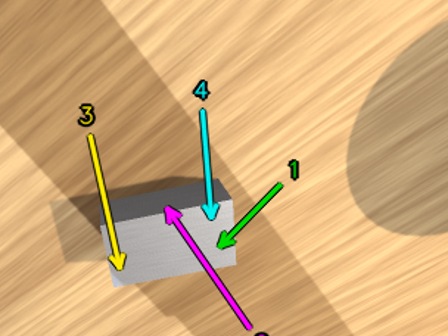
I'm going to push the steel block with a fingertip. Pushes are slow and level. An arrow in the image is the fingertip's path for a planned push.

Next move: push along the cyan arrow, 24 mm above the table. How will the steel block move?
It slides, and turns clockwise by about 20° (seen from above).
